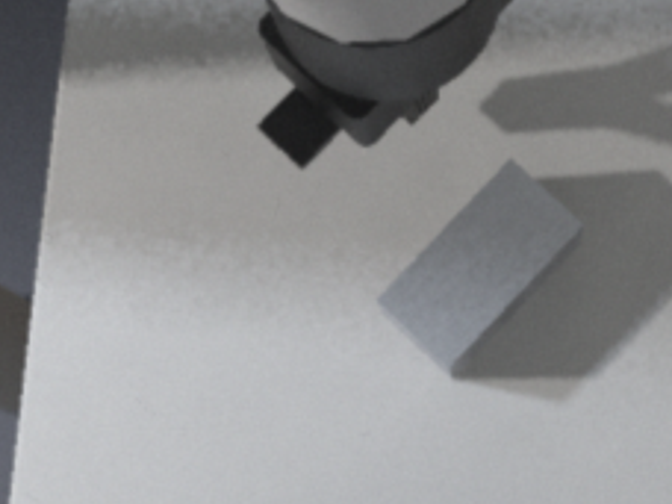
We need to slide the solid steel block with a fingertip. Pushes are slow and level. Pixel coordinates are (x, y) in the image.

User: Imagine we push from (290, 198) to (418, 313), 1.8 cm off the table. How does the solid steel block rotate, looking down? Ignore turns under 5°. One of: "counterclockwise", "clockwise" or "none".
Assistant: counterclockwise
